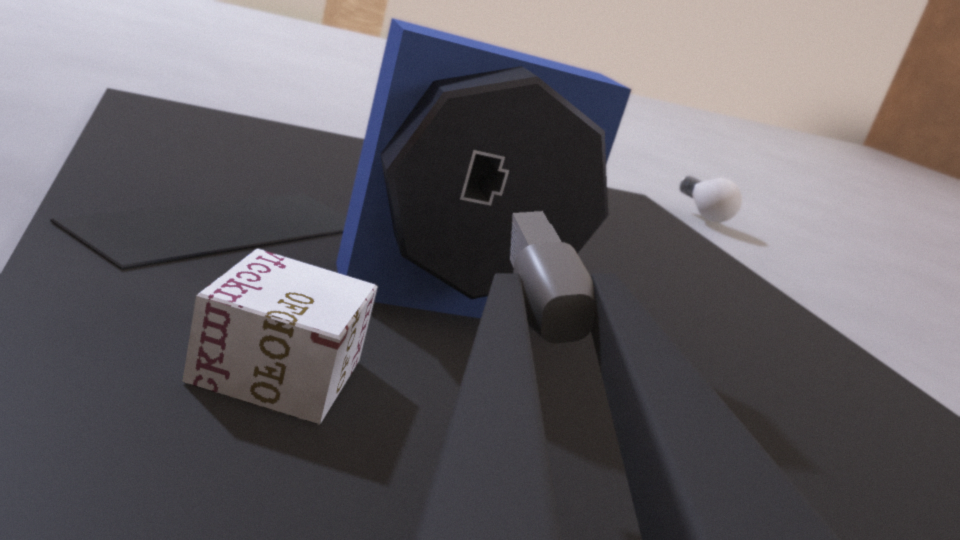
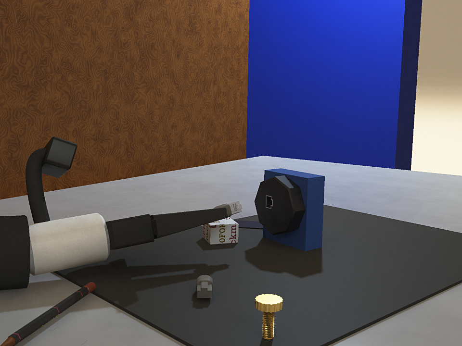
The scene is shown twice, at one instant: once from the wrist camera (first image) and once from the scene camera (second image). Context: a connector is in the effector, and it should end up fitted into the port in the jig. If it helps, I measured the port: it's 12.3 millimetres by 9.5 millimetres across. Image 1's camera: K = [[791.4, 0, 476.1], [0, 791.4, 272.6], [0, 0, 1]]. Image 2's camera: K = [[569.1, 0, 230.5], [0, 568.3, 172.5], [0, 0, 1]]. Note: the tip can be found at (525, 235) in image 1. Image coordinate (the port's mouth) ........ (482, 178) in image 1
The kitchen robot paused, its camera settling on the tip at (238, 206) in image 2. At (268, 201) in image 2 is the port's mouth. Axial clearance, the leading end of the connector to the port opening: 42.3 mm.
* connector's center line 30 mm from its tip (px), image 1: (565, 312)
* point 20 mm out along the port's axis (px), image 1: (500, 202)
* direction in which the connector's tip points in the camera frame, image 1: [-0.19, -0.53, 0.83]
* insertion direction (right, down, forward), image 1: [-0.22, -0.40, 0.89]
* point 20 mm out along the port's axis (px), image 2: (254, 204)
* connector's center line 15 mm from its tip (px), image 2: (227, 210)
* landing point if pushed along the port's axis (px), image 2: (268, 201)
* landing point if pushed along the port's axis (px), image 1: (482, 177)

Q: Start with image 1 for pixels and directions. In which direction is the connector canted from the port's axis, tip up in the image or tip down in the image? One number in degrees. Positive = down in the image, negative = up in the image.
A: -8

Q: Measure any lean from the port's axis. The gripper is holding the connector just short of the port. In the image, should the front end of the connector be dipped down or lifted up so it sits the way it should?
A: down

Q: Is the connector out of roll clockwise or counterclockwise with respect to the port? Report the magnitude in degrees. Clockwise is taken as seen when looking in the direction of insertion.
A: counterclockwise, 16°

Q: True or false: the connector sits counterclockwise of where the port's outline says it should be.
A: True.

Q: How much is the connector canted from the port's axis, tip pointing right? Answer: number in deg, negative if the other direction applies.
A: +1

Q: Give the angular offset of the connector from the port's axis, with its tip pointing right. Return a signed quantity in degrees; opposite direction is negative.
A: +1

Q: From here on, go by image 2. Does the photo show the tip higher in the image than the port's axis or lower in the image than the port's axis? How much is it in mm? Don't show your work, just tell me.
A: higher, 0.1 mm
